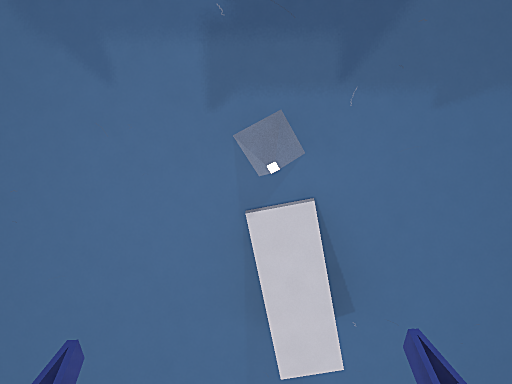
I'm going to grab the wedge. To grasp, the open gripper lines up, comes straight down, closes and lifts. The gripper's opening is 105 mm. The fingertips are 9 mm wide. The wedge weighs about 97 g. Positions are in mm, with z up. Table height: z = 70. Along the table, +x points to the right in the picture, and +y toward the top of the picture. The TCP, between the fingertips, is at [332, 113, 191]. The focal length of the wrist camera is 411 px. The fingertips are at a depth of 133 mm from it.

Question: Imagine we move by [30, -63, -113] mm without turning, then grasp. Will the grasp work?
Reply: Yes.
